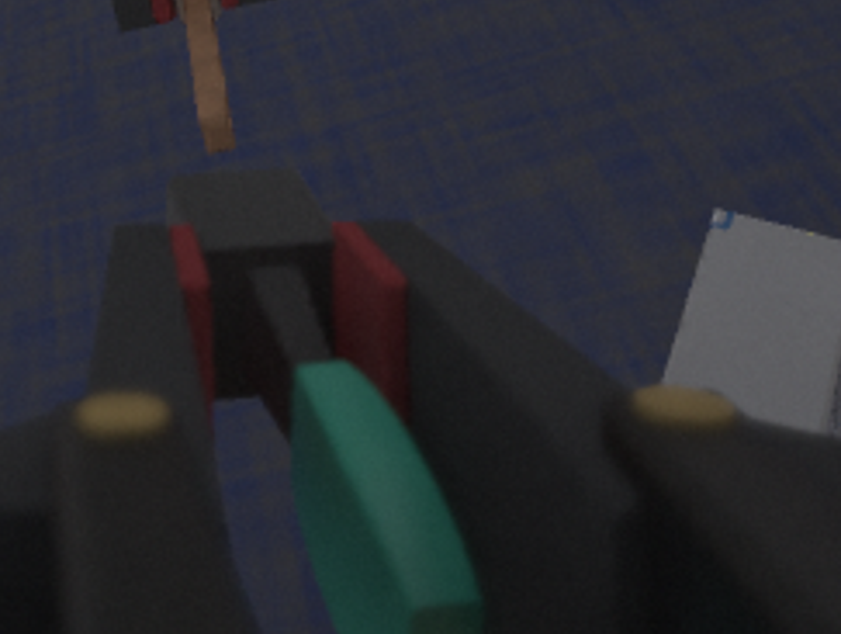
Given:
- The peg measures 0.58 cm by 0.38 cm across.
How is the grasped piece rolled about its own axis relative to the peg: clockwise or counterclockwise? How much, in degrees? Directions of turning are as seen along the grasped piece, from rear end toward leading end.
Clockwise, 15 degrees

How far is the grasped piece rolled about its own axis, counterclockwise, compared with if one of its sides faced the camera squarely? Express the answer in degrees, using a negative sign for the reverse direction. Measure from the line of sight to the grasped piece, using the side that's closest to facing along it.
-24

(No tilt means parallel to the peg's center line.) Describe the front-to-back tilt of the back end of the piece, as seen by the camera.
Leaning toward the camera

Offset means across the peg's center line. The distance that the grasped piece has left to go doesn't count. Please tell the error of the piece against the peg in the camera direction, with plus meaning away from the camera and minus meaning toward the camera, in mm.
-1.2 mm

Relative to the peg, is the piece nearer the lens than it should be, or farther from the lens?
Nearer

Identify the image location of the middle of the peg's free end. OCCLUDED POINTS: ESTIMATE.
(218, 138)

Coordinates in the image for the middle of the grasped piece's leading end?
(231, 239)

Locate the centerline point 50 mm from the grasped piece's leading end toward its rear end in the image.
(407, 604)

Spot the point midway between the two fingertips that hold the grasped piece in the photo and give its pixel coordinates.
(264, 330)

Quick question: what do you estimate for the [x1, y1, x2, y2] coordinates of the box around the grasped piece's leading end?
[165, 165, 298, 311]

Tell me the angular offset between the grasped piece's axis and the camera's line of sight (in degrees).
33 degrees

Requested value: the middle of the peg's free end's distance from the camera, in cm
15.1 cm

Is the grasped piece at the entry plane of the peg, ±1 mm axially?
No

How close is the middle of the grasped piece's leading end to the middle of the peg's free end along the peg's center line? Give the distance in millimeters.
19.1 mm

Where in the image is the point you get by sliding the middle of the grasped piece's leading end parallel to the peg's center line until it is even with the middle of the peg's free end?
(215, 131)
